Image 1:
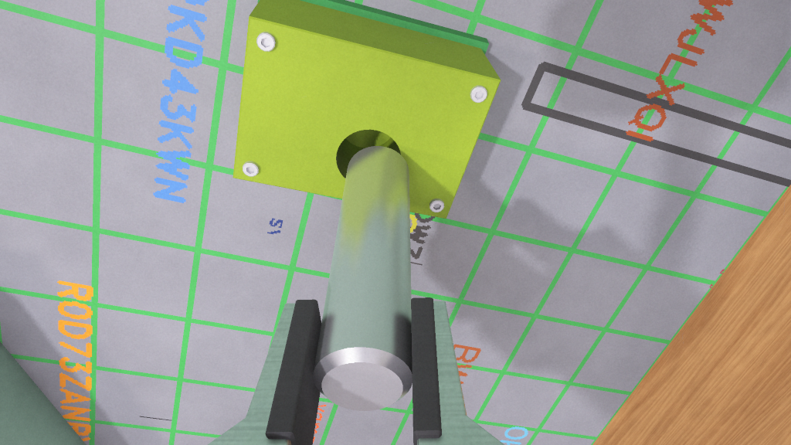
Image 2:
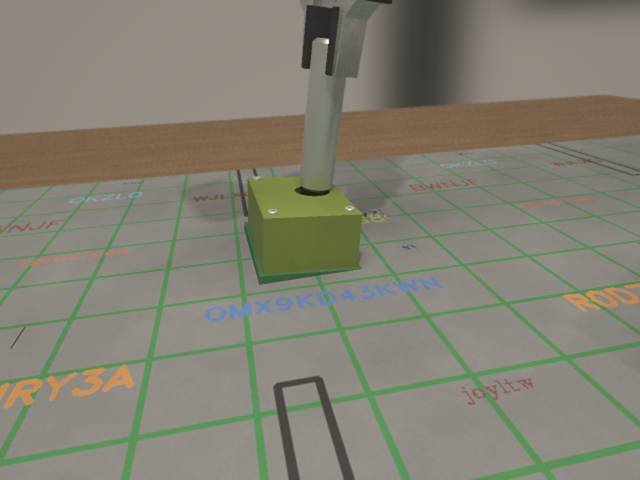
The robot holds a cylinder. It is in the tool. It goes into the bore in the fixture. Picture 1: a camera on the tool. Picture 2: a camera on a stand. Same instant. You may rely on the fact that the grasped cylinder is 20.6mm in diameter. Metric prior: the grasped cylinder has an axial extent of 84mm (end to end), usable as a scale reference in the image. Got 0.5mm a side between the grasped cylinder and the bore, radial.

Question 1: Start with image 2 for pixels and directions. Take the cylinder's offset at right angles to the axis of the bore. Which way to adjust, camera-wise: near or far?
Near.

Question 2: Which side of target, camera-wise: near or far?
Far.

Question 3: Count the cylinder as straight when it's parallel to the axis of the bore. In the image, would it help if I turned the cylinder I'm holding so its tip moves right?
Yes

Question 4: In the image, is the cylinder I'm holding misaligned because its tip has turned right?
No

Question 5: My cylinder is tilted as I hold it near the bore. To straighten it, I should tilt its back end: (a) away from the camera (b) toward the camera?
a

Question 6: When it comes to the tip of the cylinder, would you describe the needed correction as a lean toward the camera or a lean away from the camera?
Toward
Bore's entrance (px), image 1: (368, 159)
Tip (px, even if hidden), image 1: (378, 170)
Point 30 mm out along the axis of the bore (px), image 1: (370, 210)
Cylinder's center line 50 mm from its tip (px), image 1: (370, 272)
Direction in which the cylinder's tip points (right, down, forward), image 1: [0.01, -0.61, 0.79]
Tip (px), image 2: (315, 187)
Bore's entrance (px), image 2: (312, 190)
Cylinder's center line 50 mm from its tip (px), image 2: (324, 104)
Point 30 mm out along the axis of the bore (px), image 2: (314, 141)
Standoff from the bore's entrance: 0.8 mm
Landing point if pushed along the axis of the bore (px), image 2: (315, 188)
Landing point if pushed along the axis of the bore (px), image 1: (378, 169)
